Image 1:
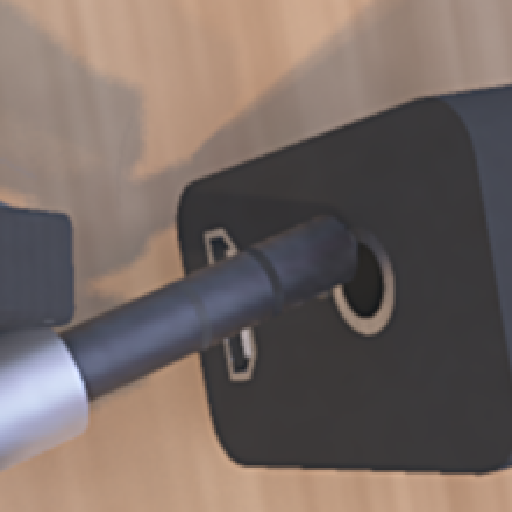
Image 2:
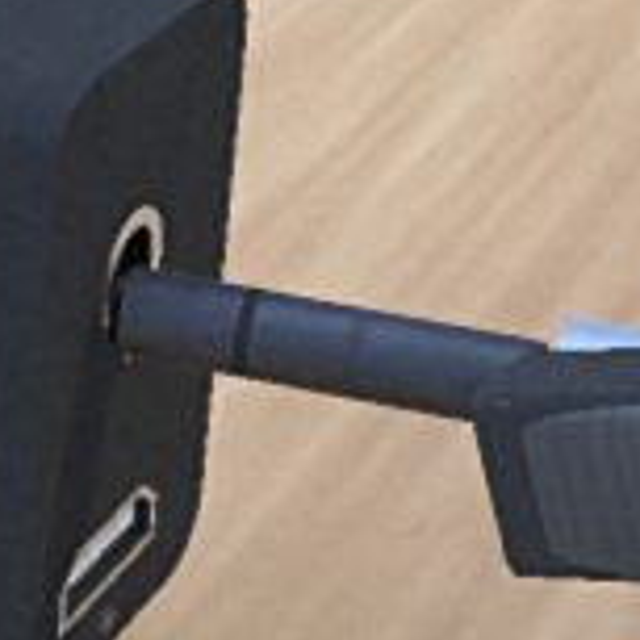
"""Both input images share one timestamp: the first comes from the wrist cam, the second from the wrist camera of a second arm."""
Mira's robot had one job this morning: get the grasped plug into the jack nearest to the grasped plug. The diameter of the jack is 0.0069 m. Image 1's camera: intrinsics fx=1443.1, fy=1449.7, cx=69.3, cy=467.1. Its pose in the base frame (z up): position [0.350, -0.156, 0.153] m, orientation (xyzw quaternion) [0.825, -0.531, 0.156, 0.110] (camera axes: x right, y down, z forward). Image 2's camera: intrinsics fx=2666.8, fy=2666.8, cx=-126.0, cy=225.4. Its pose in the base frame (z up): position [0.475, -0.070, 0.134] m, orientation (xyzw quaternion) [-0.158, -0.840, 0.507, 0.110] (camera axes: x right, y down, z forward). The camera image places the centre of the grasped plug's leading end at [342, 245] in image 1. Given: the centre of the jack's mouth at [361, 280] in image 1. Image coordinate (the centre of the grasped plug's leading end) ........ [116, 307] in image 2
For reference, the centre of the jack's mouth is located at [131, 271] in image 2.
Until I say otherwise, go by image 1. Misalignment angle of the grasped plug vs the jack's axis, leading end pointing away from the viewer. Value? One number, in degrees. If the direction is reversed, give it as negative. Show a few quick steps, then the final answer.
If it were straight, the grasped plug would be seen about 57° from end-on
It's seen about 57° from end-on
Its rear end leans 57 - 57 = 0°
Final answer: 0
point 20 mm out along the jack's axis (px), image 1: [162, 320]
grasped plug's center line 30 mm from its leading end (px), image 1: [55, 376]
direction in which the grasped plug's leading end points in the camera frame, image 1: [0.85, -0.41, 0.33]
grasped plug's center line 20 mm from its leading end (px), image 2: [401, 362]
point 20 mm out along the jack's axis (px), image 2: [397, 350]
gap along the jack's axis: 0.6 mm
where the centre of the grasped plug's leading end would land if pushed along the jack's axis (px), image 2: [108, 305]
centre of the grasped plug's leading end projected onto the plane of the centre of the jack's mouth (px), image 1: [347, 243]
